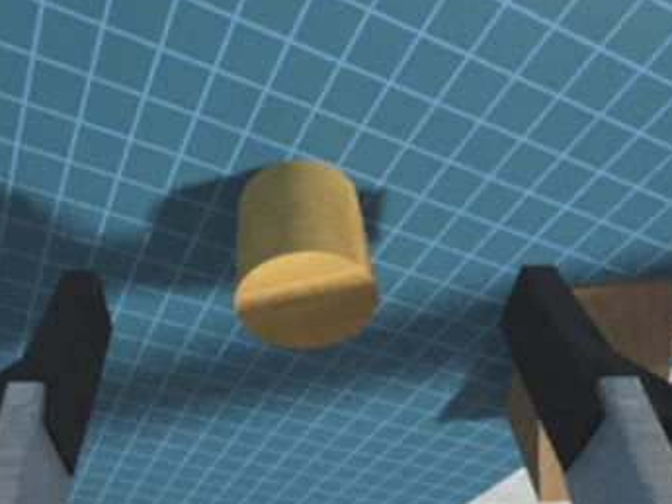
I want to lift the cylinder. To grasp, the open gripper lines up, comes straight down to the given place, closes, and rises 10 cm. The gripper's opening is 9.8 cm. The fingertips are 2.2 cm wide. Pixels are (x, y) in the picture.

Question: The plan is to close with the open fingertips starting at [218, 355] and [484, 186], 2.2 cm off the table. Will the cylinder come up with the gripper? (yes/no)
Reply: yes
